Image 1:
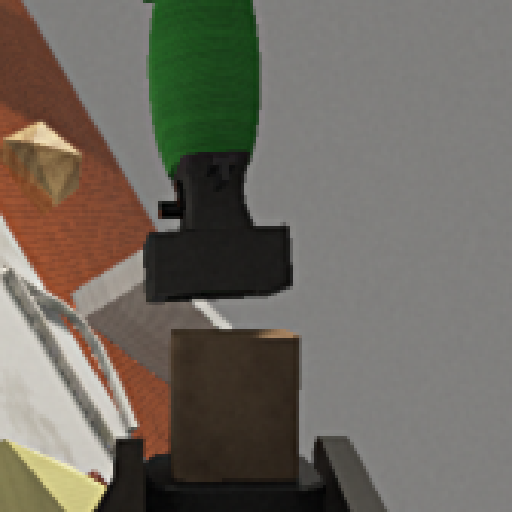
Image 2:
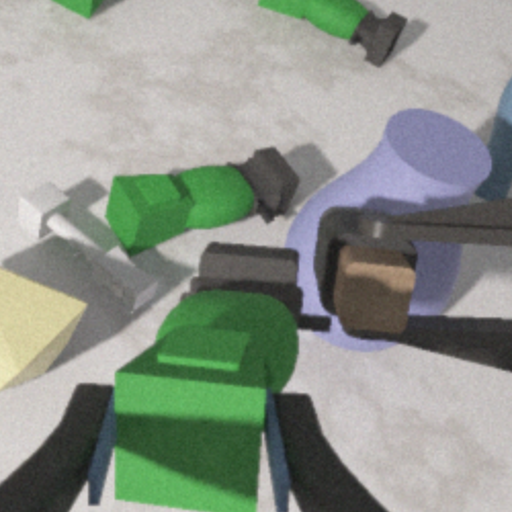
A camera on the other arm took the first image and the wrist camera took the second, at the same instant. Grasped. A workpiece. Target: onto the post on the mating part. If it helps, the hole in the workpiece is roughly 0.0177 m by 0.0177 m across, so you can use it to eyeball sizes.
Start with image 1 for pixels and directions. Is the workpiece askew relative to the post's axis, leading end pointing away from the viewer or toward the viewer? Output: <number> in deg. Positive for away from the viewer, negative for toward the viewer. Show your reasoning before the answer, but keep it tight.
If it were straight, the workpiece would be seen about 88° from end-on
It's seen about 93° from end-on
Its rear end leans 93 - 88 = 5° away from the viewer, so its leading end points toward the viewer
Final answer: -5

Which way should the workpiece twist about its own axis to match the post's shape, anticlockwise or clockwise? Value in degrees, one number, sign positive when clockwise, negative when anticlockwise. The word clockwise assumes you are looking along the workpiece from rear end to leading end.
3

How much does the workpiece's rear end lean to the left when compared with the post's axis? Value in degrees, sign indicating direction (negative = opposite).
4

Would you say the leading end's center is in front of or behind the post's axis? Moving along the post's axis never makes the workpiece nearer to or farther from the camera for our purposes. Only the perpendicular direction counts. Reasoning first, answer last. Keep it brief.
Image 1: leading end at [215, 295], post at [232, 333]
Image 2: leading end at [250, 289], post at [376, 298]
Let g be the gap along the axis, d the offset away from image 1's camera, and s the offset to the right in image 1
s ≈ -2.6 mm
In image 1 it looks 6.4 mm out along the axis: 1.0 g + 0.07 d = 6.4
In image 2 it looks -27.8 mm across the axis (right is positive): -0.82 d + 0.57 s = -27.8
Solving: g = 4.2 mm, d = 32.1 mm
Final answer: behind
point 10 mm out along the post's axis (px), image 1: [232, 261]
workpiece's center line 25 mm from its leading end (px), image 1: [207, 150]
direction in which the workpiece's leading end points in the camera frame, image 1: [0.06, 1.00, 0.03]
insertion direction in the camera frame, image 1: [0.00, 0.99, 0.13]
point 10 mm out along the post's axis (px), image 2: [381, 310]
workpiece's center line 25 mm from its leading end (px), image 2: [236, 324]
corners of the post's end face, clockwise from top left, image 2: [347, 261], [416, 269], [404, 334], [337, 326]
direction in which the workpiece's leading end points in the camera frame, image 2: [0.20, -0.36, 0.91]
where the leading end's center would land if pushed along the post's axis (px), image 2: [251, 284]
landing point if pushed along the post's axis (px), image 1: [215, 320]
